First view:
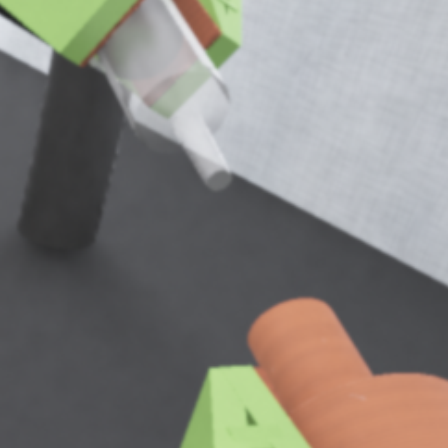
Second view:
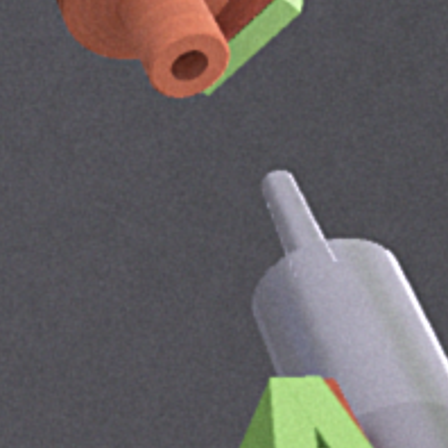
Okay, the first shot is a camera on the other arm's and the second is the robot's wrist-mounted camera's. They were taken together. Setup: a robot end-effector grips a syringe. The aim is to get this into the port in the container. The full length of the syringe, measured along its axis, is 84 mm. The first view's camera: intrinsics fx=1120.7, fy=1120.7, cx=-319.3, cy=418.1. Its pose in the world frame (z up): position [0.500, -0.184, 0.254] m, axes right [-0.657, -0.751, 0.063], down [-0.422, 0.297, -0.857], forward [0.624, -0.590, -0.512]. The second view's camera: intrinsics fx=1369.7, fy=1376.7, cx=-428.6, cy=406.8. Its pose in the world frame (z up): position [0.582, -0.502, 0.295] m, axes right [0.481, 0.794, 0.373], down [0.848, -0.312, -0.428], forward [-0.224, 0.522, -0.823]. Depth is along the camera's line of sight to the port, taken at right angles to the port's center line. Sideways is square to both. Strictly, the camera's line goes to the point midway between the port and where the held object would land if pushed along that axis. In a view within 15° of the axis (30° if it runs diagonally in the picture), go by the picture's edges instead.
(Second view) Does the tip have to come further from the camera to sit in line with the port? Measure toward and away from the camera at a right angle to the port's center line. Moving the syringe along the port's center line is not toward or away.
yes

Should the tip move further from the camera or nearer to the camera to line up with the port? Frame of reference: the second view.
further

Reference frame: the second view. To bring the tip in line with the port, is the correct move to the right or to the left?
left

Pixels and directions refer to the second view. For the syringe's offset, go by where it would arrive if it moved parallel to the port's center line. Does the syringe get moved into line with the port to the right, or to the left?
left

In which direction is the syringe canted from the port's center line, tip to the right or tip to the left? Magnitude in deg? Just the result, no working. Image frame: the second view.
right, 2°

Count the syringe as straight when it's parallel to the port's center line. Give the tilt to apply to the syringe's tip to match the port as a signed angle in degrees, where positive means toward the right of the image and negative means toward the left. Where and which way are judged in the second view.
-2°
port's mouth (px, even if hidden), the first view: [289, 327]
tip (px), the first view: [219, 180]
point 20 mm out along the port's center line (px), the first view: [234, 232]
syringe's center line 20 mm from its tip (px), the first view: [179, 110]
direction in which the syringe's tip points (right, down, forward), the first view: [-0.04, 0.70, -0.72]
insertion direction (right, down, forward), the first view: [0.00, 0.72, -0.70]
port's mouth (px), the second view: [189, 65]
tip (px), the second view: [276, 182]
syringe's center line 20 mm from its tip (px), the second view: [327, 296]
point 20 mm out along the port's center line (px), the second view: [234, 155]
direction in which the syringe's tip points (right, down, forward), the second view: [0.09, -0.71, 0.70]
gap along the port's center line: 28.7 mm
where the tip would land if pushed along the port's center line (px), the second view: [206, 49]
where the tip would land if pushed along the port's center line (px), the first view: [296, 310]

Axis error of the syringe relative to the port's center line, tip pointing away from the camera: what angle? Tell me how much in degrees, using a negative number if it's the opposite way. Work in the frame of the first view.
-3
